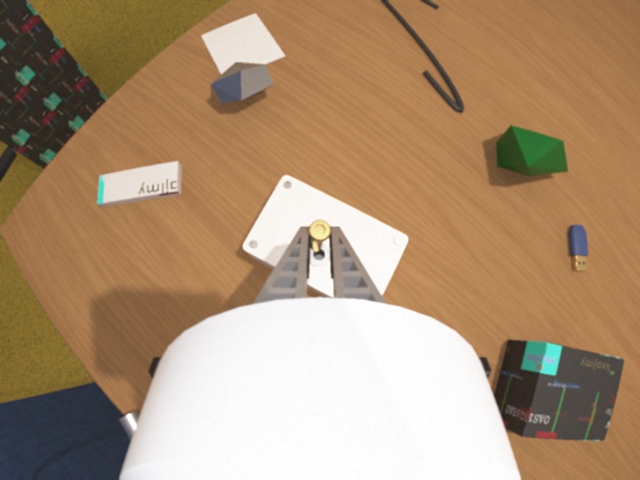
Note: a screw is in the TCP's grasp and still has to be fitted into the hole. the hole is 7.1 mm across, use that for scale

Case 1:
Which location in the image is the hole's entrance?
[319, 254]
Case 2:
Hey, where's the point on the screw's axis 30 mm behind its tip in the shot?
[319, 232]
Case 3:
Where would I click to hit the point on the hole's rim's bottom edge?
[319, 260]
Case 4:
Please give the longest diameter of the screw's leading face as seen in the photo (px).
11 px
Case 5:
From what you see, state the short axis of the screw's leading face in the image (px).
11 px
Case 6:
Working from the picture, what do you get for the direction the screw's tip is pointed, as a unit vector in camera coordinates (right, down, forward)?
[-0.06, 0.21, 0.97]
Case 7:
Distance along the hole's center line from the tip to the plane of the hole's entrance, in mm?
Can't tell exactly from nearly end-on: roughly 18 to 39 mm. A look from the side would settle it.
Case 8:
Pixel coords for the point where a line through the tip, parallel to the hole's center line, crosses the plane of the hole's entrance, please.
[315, 253]
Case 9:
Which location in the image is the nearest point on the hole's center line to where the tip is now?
[319, 247]
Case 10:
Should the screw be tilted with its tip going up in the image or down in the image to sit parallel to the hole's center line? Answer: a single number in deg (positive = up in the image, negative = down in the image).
0
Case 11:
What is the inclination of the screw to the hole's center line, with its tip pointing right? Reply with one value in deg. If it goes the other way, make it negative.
-2
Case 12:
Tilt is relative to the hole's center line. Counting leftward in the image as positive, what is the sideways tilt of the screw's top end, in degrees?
-2°
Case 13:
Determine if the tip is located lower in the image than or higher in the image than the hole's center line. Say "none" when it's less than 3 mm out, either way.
none
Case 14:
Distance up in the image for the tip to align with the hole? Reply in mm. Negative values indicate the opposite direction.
-0.8
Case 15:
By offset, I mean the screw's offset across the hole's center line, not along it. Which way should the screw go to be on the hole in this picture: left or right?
right
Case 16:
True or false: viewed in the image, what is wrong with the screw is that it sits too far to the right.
False
